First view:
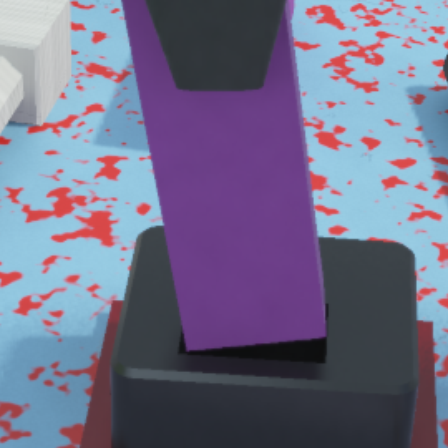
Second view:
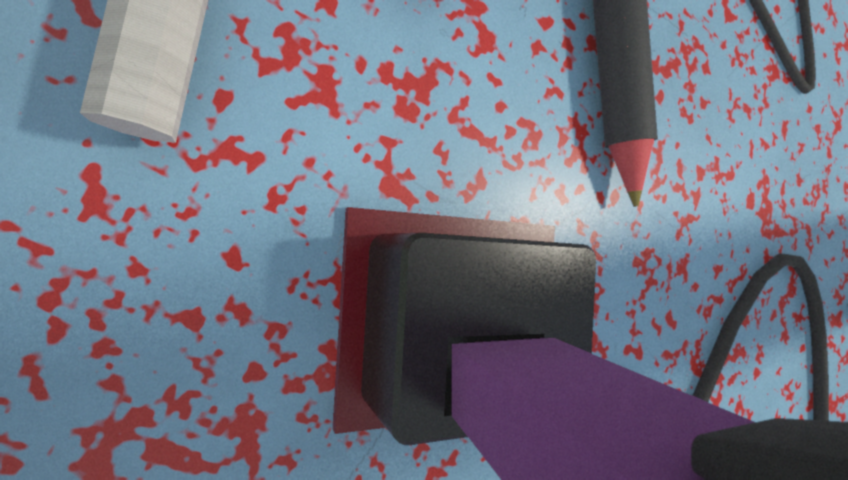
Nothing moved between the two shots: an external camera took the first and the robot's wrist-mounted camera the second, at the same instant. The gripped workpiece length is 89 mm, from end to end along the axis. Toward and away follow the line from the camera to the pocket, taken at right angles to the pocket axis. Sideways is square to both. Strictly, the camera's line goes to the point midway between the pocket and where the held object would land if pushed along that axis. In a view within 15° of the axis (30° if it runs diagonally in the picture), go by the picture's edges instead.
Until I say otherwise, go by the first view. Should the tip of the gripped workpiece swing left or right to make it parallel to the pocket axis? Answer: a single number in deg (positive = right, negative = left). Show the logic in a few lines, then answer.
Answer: Tip at (257, 319)
50 mm back along its center line: (225, 111)
If it were straight, that would be at (269, 109)
The difference has a component of 43.9 px left
At about 5.36 px/mm, that's 43.9 / 5.36 = 8.2 mm
Its tail end leans asin(8.2 / 50) = 9° that way, so its tip points right
Answer: -9
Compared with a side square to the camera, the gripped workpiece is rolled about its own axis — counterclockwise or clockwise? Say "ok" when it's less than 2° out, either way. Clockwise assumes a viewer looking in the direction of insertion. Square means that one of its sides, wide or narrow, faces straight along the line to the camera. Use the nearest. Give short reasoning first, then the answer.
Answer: Across its tip, its midline runs from (193, 325) to (321, 312)
Square to the camera, that would run from (193, 329) to (320, 308)
So it's rolled about 6° clockwise
Answer: Clockwise
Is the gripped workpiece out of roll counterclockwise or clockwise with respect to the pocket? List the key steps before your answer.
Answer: Across its tip, its midline runs from (193, 325) to (321, 312)
Matched to the pocket, that would run from (193, 323) to (321, 315)
So it's rolled about 3° counterclockwise
Answer: Counterclockwise
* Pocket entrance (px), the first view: (255, 328)
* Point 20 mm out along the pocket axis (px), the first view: (259, 249)
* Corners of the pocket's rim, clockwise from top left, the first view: (187, 294), (328, 303), (326, 363), (177, 354)
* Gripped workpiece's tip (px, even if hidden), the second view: (503, 374)
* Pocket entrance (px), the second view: (497, 372)
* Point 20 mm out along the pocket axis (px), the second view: (548, 399)
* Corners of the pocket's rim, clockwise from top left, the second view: (448, 336), (544, 333), (541, 405), (443, 416)
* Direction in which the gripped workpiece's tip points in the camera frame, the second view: [-0.25, 0.00, 0.97]
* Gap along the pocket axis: 2.3 mm
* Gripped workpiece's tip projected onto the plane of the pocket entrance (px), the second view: (498, 372)
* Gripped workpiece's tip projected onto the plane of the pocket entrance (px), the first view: (256, 327)
